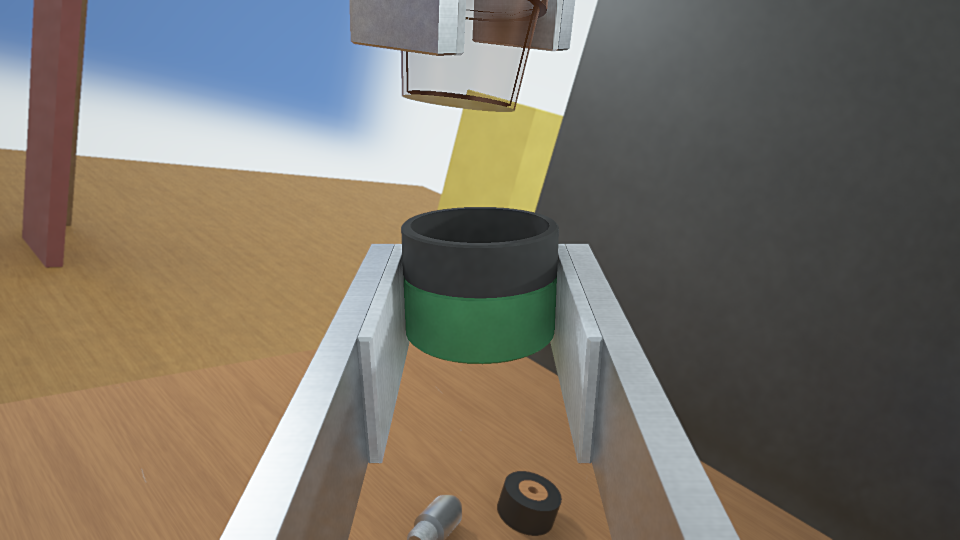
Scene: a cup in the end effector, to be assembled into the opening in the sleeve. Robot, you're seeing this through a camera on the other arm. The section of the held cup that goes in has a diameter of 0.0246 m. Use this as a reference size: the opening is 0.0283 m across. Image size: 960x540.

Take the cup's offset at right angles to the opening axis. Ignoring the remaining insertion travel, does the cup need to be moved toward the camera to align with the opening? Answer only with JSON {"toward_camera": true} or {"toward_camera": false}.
{"toward_camera": true}

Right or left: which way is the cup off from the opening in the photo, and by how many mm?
Left, 4.3 mm

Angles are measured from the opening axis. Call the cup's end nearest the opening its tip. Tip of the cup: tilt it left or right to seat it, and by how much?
Right by 7°

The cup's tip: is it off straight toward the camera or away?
Toward, by 8°.

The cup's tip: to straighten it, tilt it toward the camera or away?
Away, by 8°.

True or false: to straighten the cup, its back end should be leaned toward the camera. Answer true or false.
true
